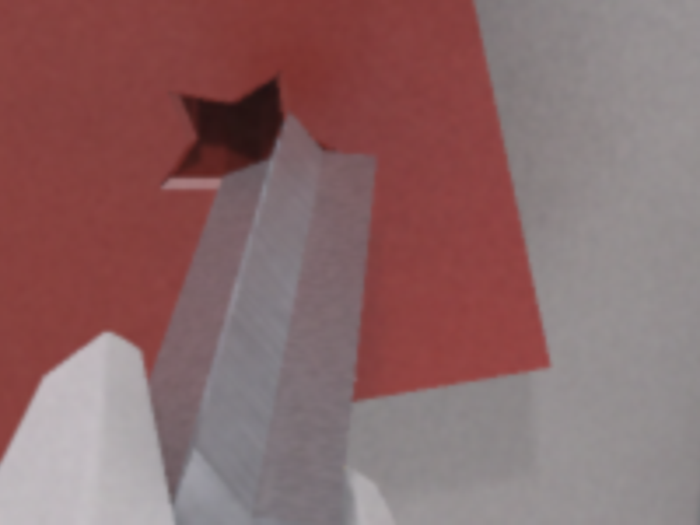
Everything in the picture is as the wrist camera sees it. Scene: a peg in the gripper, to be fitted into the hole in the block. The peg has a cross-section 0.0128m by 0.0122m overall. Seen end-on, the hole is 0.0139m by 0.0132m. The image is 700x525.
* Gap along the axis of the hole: 7.7 mm
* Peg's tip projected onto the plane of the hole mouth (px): x=299, y=135
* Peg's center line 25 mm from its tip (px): x=278, y=309
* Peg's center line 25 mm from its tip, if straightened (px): x=319, y=416
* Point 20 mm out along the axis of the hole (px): x=247, y=304
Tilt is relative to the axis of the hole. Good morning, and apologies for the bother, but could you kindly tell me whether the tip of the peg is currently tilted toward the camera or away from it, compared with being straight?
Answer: Away
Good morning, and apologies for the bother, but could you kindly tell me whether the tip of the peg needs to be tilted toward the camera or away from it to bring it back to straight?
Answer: Toward
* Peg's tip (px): x=303, y=191
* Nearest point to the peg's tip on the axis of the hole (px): x=245, y=203
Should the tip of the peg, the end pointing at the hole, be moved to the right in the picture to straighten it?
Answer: No
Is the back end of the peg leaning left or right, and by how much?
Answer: Left, 6°
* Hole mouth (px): x=243, y=146
